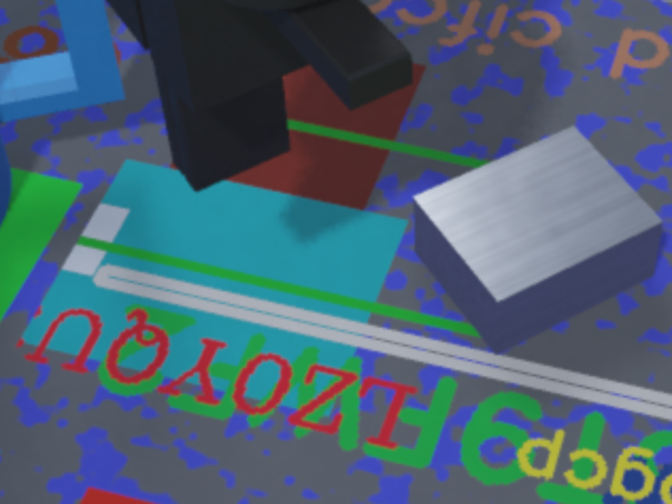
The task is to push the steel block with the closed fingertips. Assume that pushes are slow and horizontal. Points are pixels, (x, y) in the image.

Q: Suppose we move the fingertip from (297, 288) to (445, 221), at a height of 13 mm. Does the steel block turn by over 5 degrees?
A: Yes
